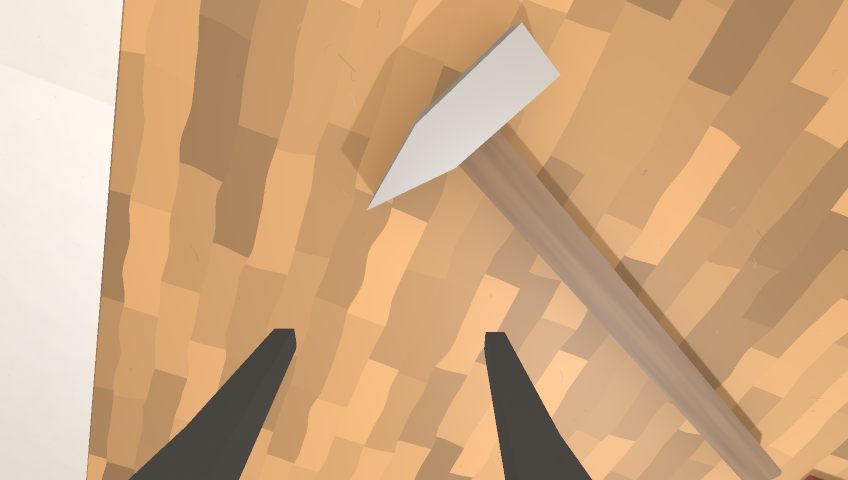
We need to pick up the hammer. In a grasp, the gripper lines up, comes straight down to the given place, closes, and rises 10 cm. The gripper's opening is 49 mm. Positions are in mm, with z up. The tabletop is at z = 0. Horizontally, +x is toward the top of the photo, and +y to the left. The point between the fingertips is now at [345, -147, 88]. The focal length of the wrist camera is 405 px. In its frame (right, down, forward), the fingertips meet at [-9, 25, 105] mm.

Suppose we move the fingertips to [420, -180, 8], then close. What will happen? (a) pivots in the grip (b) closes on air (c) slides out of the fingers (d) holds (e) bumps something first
c
